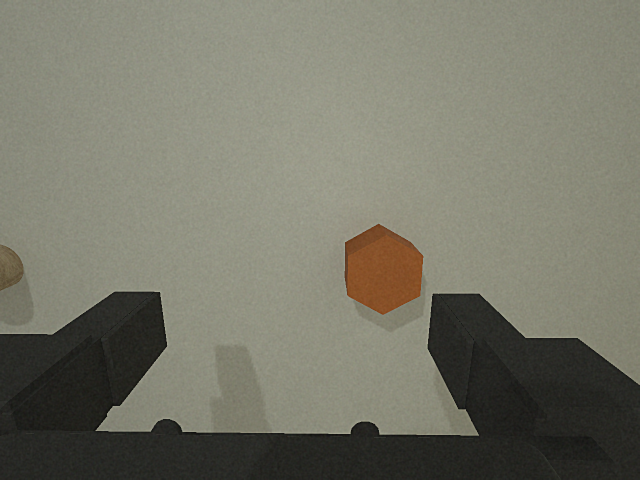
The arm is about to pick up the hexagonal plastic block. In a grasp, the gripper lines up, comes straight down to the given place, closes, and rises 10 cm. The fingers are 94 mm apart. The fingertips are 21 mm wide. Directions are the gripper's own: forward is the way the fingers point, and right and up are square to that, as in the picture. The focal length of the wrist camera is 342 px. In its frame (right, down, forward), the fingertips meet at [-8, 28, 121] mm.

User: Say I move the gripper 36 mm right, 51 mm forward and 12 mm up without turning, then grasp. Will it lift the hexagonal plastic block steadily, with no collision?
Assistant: Yes

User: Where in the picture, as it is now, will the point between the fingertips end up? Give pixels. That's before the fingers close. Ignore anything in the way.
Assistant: [377, 246]

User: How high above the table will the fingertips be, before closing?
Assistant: 7 mm
